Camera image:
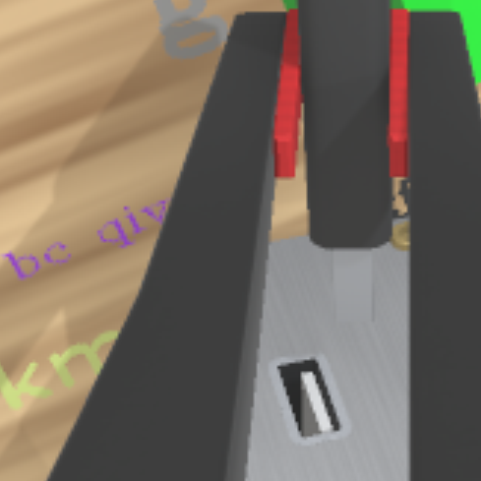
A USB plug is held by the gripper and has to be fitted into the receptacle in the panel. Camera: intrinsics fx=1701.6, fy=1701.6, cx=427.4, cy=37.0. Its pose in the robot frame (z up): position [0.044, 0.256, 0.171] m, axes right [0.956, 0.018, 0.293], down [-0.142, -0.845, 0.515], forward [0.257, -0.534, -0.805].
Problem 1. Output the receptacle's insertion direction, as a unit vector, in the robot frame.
[0.00, -1.00, 0.00]
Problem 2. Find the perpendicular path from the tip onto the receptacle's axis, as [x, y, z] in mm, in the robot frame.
[-7.4, 0.0, 6.7]
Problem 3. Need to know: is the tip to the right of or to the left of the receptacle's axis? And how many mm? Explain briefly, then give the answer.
Tip at (355, 289), receptacle at (308, 397)
Gap along the axis ≈ 8.9 mm
Pushed straight in, it lands at (355, 346)
Its miss has a component of 47.5 px right
Scale that way ≈ 8.51 px/mm
Offset = 47.5 / 8.51 = 5.6 mm
So: Right, 5.6 mm
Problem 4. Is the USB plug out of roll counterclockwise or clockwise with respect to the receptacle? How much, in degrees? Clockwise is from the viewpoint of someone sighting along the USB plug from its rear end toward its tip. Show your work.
Across its tip, its midline runs from (335, 289) to (374, 289)
Matched to the receptacle, that would run from (336, 293) to (373, 285)
So it's rolled about 16° clockwise
So: Clockwise, 16°
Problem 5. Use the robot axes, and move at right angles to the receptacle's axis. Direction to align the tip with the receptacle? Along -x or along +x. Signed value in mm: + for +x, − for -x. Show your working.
Move right ≈ -5.6 mm, along [0.97, 0.00, 0.24]
Move to the far side ≈ -8.3 mm, along [0.24, 0.00, -0.97]
x: -5.6 × 0.97 + -8.3 × 0.24 = -7.4 mm
So: -7.4
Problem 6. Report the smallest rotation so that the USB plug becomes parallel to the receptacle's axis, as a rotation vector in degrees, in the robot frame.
[1, 0, -1]
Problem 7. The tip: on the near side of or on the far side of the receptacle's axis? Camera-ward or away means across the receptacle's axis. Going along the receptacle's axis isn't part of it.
Far side
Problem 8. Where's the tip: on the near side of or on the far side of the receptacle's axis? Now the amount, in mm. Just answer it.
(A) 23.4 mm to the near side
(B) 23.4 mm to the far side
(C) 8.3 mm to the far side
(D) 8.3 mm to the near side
C
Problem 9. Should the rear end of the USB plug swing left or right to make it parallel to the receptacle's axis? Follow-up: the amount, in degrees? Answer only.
Right, 1°
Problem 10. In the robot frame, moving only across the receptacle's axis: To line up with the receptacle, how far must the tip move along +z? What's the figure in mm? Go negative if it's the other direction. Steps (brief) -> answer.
Move right ≈ -5.6 mm, along [0.97, 0.00, 0.24]
Move to the far side ≈ -8.3 mm, along [0.24, 0.00, -0.97]
z: -5.6 × 0.24 + -8.3 × -0.97 = 6.7 mm
So: +6.7
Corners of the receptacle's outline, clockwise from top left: (276, 365), (316, 357), (342, 430), (301, 438)
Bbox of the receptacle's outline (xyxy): [276, 357, 342, 438]
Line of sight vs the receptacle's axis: 46°
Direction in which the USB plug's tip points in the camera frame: [0.00, 0.85, 0.52]
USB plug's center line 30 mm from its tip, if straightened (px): (353, 75)
